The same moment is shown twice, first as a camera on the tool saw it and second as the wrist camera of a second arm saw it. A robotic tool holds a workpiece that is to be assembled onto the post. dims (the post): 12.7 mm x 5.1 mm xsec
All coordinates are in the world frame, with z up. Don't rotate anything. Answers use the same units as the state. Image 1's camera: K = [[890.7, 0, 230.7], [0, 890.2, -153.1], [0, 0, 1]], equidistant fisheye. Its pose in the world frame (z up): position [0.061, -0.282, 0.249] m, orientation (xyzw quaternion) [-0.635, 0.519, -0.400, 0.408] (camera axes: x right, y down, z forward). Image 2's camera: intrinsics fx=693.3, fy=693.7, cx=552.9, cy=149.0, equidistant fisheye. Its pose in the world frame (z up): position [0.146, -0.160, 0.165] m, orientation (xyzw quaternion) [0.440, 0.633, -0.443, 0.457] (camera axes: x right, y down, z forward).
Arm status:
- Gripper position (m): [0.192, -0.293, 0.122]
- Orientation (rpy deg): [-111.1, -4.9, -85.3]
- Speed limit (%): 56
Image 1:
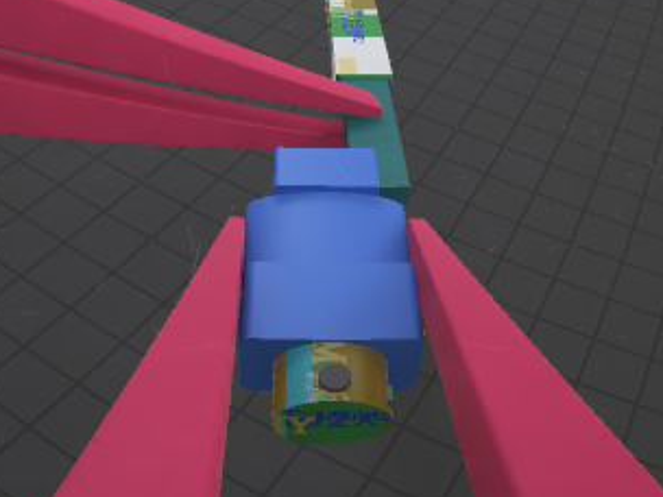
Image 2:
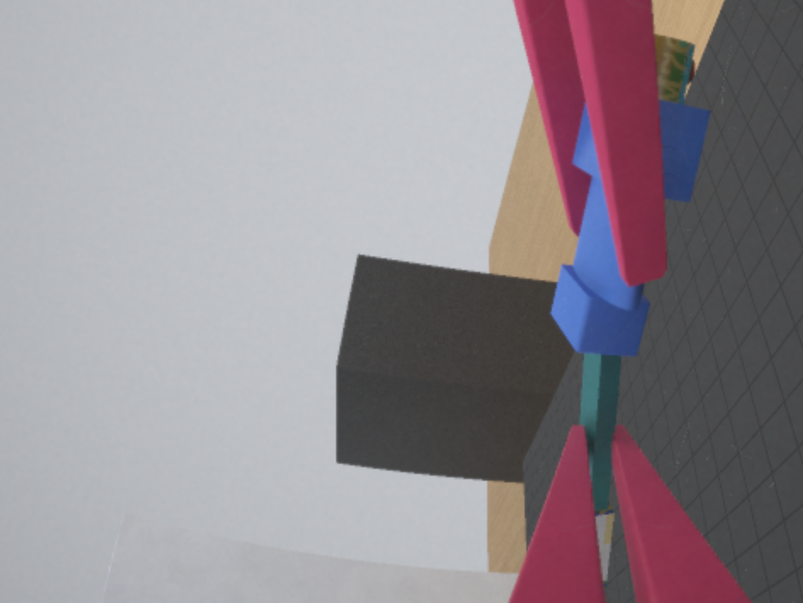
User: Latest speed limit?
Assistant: 56%
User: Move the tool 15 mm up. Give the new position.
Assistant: [0.192, -0.293, 0.137]
